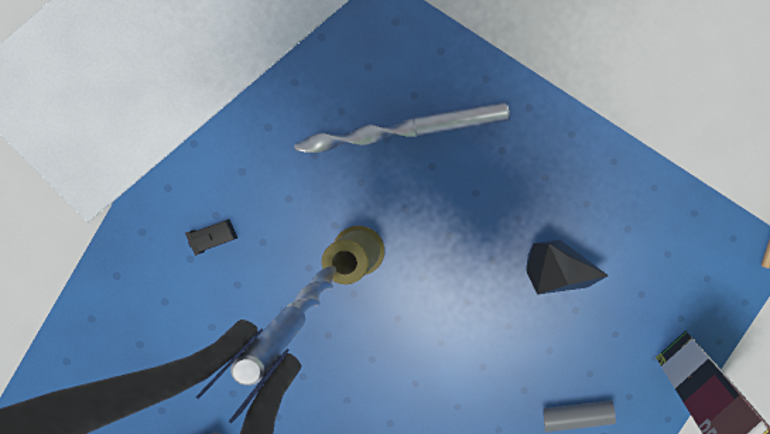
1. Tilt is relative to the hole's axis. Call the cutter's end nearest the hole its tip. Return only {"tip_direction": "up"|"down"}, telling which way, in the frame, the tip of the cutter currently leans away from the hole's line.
{"tip_direction": "up"}

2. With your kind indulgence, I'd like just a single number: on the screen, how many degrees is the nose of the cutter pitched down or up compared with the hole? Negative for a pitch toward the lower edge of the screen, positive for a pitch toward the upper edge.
+2°

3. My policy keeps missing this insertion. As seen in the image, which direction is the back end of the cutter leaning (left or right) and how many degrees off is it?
Right, 3 degrees

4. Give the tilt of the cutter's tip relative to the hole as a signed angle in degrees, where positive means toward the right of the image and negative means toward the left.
-3°

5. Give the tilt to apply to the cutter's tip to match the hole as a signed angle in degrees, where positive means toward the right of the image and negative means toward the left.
+3°

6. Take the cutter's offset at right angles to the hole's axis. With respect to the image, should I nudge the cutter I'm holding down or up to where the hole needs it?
up

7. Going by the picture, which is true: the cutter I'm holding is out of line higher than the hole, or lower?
lower

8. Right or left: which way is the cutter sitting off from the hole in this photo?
left

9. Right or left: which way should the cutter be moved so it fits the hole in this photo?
right
